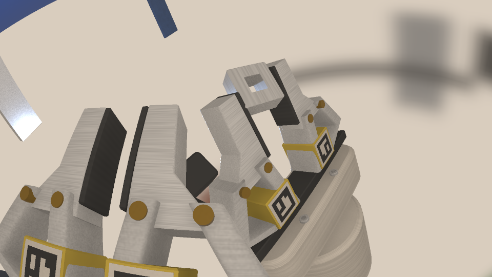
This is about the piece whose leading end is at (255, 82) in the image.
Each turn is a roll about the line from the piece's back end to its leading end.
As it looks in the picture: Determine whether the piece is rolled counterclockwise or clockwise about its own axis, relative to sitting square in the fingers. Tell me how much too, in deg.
clockwise, 22°
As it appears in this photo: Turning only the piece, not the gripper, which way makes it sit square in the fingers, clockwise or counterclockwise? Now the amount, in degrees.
counterclockwise, 22°
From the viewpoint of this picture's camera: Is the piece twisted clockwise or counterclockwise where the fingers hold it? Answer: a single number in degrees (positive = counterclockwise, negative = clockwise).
-22
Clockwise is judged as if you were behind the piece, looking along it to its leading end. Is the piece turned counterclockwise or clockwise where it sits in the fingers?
counterclockwise
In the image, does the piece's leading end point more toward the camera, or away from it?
toward
